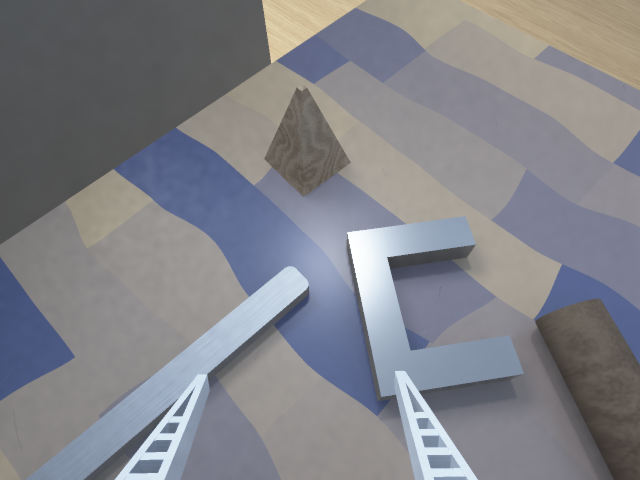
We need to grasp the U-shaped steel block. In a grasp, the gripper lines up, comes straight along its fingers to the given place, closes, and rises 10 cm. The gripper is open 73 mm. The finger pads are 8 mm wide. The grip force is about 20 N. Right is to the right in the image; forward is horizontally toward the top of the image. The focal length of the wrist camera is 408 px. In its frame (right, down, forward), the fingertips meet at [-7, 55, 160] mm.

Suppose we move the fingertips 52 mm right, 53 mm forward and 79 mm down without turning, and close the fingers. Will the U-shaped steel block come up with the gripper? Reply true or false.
false

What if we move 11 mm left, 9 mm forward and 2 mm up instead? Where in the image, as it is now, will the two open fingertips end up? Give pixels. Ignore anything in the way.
[181, 357] and [365, 354]

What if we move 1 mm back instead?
[208, 384] and [394, 380]
